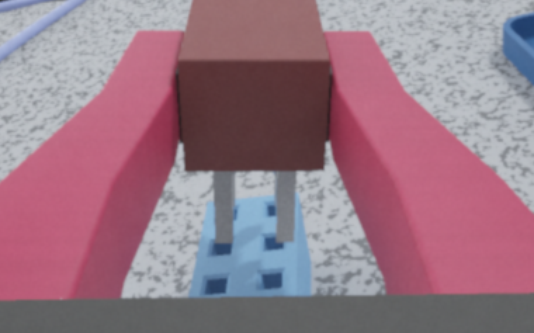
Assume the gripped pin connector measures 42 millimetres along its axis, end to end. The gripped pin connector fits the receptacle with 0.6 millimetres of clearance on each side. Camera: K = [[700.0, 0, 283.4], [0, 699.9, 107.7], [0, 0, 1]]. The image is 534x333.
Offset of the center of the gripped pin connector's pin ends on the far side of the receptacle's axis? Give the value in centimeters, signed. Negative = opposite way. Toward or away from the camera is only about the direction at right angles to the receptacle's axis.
-0.3

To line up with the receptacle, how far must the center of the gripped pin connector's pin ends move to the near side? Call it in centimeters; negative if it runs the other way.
-0.3

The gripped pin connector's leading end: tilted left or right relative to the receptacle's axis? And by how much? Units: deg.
10° left

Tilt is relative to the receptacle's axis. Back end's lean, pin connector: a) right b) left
a

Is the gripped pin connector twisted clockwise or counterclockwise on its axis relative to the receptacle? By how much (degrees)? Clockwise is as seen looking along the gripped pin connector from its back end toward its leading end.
4° counterclockwise

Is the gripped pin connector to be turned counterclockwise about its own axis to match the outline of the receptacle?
no

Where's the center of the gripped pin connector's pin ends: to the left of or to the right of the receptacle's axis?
right

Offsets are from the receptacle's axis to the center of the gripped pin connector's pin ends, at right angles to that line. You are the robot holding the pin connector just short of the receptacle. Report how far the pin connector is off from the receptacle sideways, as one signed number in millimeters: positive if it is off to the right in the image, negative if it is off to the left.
+4 mm
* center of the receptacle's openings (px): (247, 243)
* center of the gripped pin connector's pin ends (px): (254, 201)
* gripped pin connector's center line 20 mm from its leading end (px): (254, 120)
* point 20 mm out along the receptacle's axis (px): (230, 172)
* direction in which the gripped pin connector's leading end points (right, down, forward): [-0.02, 0.88, 0.47]
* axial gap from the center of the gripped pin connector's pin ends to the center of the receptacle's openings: 1.3 cm
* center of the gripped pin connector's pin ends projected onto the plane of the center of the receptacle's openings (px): (265, 249)
